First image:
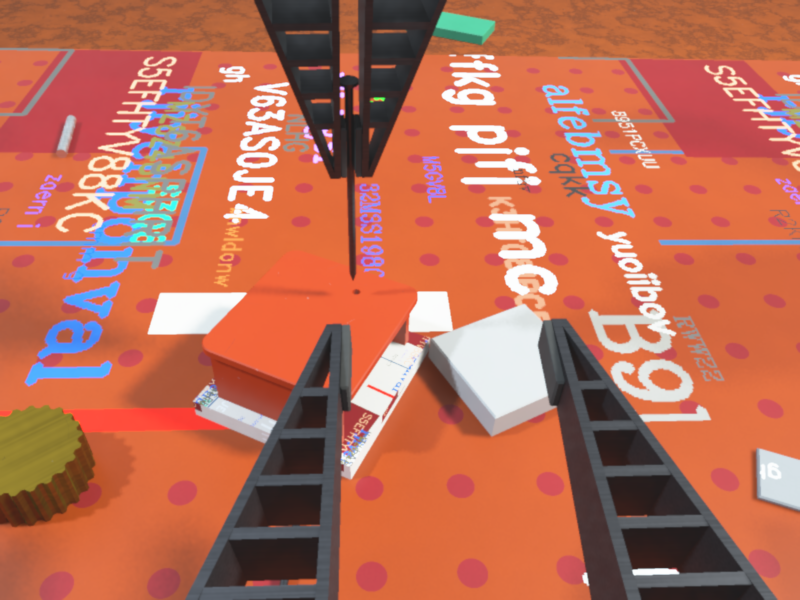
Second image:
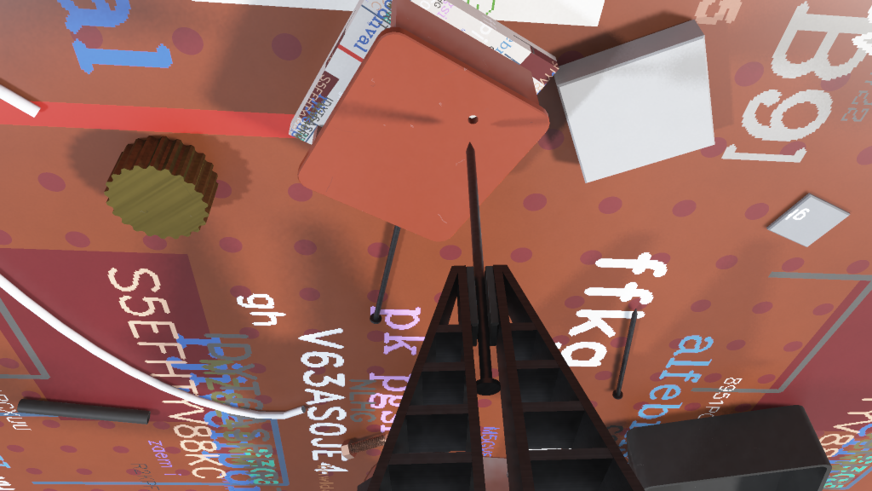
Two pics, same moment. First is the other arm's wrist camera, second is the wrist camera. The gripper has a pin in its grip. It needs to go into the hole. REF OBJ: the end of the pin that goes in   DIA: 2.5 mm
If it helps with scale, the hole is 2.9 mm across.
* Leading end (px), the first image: (353, 280)
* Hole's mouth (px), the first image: (356, 291)
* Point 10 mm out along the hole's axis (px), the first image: (356, 269)
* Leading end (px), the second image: (469, 142)
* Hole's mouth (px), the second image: (473, 119)
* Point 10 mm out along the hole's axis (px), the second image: (475, 141)
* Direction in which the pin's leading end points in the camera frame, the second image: [-0.01, -0.76, 0.65]
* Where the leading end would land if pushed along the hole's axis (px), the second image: (468, 126)
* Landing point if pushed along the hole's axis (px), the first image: (353, 296)
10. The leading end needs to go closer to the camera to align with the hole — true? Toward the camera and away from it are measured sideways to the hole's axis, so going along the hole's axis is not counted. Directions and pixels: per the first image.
No
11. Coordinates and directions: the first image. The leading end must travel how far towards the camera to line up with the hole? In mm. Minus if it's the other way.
-2.4
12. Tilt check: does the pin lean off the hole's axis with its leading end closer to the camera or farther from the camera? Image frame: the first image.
Farther
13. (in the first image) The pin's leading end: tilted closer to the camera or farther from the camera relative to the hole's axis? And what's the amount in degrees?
4° farther
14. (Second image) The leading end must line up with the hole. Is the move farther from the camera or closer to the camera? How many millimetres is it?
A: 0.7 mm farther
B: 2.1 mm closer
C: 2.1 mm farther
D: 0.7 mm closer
B
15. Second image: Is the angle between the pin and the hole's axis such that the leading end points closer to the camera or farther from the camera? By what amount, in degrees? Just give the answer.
4° closer
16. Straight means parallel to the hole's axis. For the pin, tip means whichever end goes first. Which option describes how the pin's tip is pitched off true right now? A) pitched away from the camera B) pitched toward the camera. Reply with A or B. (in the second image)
B
